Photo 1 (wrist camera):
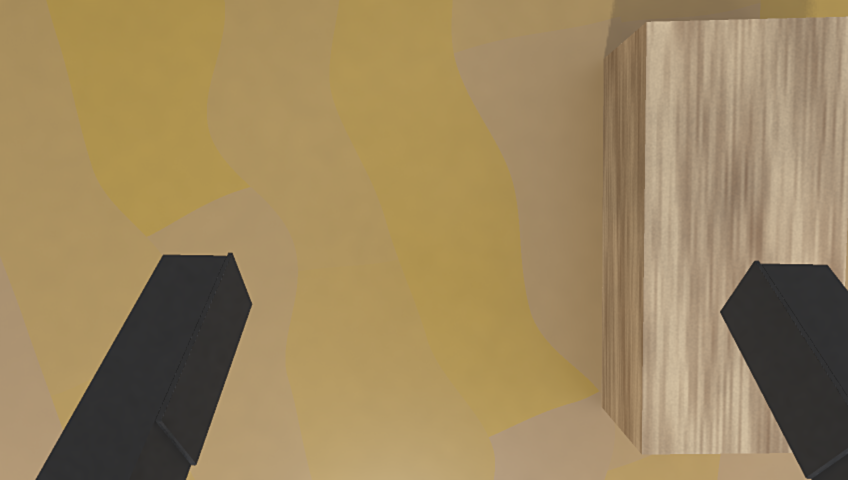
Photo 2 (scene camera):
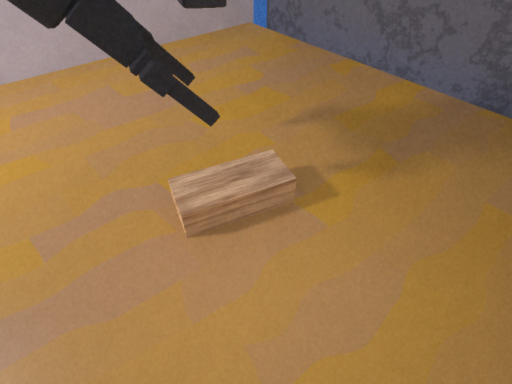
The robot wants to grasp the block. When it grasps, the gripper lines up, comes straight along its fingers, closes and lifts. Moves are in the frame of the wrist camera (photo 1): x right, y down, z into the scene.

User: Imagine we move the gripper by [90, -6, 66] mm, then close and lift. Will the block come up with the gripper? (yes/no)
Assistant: yes
